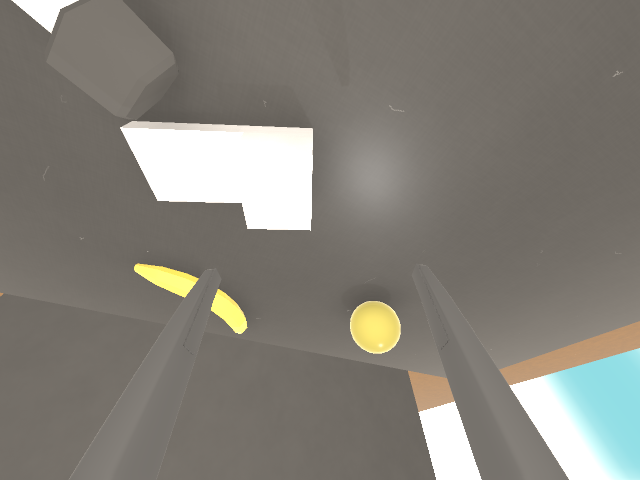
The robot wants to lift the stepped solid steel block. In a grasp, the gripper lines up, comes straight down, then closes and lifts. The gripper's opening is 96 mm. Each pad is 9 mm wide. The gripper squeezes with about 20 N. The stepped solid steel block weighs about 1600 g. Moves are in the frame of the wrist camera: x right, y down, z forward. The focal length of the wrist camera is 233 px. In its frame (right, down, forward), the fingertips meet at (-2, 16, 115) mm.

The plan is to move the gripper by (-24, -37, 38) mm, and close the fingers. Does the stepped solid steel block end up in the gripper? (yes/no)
no
